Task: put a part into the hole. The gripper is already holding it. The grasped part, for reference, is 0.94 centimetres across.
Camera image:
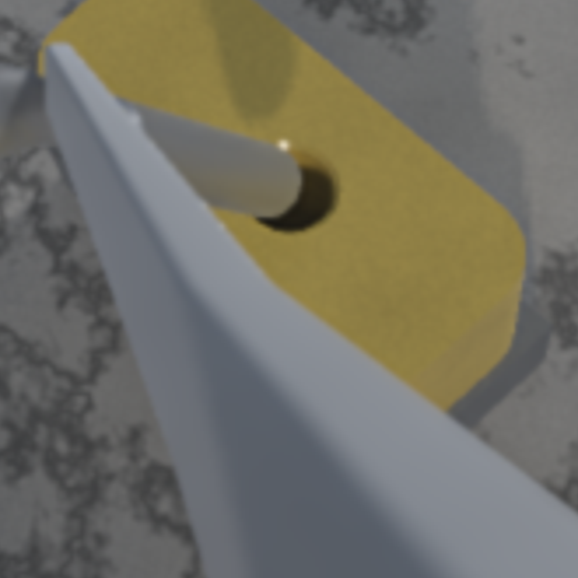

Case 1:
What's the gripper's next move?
Swing the part's back end 21° right and 11° away from the camera, pivoting on its leading end. Move the part 2 mm right and 2 mm away from the camera. Then slide it straight in.
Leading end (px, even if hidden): (267, 181)
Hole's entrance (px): (287, 188)
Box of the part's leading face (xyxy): [239, 151, 296, 211]
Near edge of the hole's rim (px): (296, 229)
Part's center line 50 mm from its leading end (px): (70, 129)
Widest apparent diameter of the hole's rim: 93 px
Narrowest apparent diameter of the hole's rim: 83 px
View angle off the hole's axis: 21°
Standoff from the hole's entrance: 9 mm
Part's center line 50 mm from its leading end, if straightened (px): (228, 1)
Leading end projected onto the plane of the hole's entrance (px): (273, 206)
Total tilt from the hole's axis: 24°
